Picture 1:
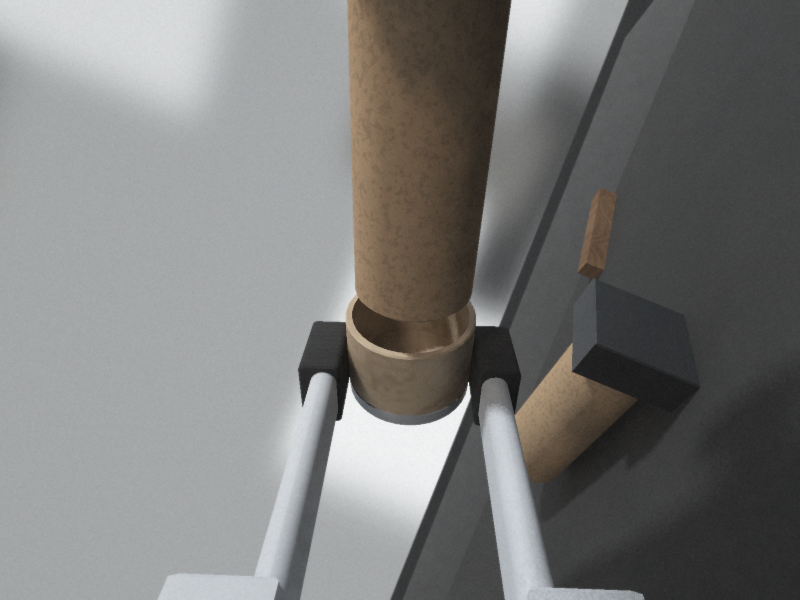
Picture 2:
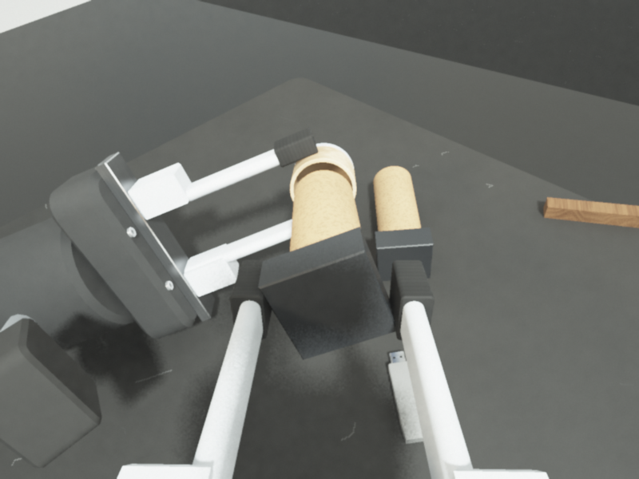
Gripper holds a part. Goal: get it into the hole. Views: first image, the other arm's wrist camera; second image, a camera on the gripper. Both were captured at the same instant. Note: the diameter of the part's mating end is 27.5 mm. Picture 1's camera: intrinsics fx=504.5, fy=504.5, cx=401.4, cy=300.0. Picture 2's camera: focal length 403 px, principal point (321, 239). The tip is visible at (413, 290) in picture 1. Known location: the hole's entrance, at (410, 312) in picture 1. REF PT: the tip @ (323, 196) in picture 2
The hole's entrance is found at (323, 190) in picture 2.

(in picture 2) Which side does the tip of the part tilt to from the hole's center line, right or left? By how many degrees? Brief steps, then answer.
Tip at (323, 196)
50 mm back along its center line: (327, 254)
If it were straight, that would be at (321, 254)
The difference has a component of 6.3 px right
At about 2.75 px/mm, that's 6.3 / 2.75 = 2.3 mm
Its rear end leans asin(2.3 / 50) = 3° that way, so its tip points left
Answer: Left, 3°
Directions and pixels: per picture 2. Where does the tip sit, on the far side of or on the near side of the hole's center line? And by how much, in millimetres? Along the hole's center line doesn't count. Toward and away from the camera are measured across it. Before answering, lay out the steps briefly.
Picture 2: tip at (323, 196), hole at (323, 190)
Picture 1: tip at (413, 290), hole at (410, 312)
Let g be the gap along the axis, d the offset away from picture 2's camera, and s the offset to the right in picture 2
s ≈ 0.4 mm
In picture 2 it looks 2.9 mm out along the axis: 0.41 g + 0.91 d = 2.9
In picture 1 it looks 5.1 mm out along the axis: 0.77 g - 0.25 d + 0.58 s = 5.1
Solving: g = 6.4 mm, d = 0.3 mm
Answer: Far side, 0.3 mm
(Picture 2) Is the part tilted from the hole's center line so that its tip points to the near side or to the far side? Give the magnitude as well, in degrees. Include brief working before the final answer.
If it were straight, the part would be seen about 25° from end-on
It's seen about 25° from end-on
Its rear end leans 25 - 25 = 0°
Answer: 0°
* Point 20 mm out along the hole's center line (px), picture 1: (412, 242)
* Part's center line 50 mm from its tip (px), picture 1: (425, 61)
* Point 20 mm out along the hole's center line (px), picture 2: (322, 209)
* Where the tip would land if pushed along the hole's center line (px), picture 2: (323, 191)
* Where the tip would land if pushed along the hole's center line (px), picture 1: (412, 311)
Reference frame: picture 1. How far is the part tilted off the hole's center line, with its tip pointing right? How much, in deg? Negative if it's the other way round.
-1
